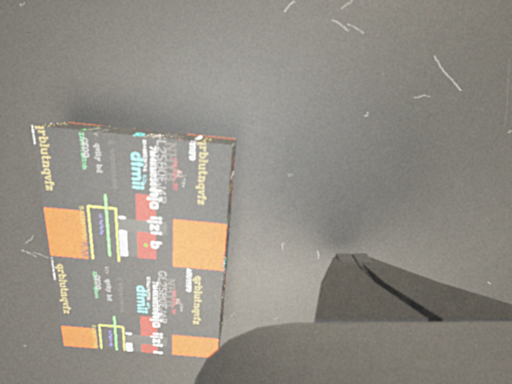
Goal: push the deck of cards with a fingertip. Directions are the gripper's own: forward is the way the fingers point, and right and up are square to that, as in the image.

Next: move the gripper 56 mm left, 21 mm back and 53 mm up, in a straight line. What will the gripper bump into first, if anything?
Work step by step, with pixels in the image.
Path of the gripper's tip: (349, 269) to (176, 141)
Height above the table: 13 mm to 34 mm
Nothing is in the way.
Answer: Nothing

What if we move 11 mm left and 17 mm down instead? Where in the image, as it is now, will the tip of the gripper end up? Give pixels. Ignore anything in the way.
(317, 306)
